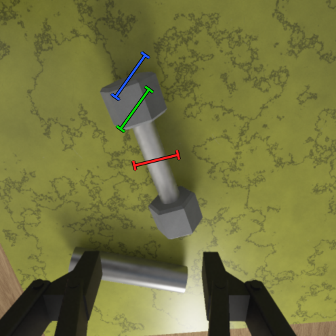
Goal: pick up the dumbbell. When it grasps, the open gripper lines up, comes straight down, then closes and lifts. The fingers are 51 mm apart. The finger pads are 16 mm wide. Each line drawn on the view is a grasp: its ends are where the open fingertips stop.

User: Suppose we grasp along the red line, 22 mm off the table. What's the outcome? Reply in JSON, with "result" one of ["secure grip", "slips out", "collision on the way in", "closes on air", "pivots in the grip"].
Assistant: {"result": "secure grip"}
